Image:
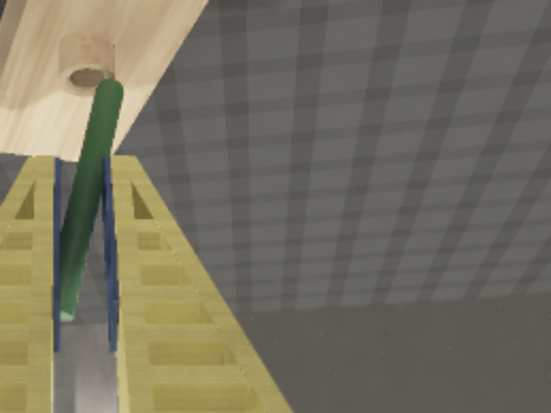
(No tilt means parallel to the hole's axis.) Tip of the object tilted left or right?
Right
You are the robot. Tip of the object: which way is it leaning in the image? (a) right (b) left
a
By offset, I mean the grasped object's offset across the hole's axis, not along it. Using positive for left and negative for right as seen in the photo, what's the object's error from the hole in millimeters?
-4.9 mm
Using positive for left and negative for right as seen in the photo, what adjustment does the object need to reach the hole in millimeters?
+4.9 mm
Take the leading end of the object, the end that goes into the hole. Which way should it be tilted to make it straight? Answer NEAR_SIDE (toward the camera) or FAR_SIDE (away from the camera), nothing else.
FAR_SIDE
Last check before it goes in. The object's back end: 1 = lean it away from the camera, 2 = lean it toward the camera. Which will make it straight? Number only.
2
